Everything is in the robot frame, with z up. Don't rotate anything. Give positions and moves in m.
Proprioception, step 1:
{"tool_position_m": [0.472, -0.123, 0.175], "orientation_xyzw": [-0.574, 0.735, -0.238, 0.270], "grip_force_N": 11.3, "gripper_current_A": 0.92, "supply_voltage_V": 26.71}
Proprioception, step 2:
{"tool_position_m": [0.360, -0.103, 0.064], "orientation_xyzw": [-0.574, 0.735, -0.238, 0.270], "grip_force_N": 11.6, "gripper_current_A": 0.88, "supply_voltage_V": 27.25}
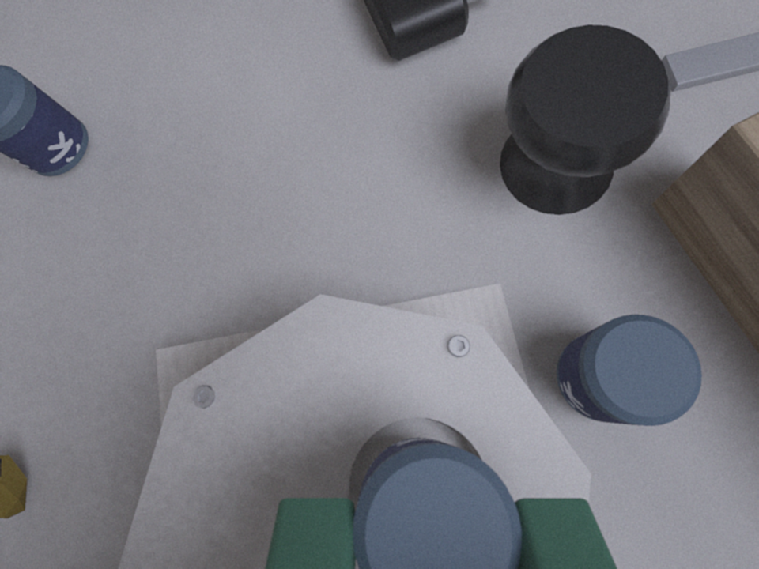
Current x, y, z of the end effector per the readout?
[0.360, -0.103, 0.064]

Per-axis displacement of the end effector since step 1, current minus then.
[-0.112, 0.020, -0.111]
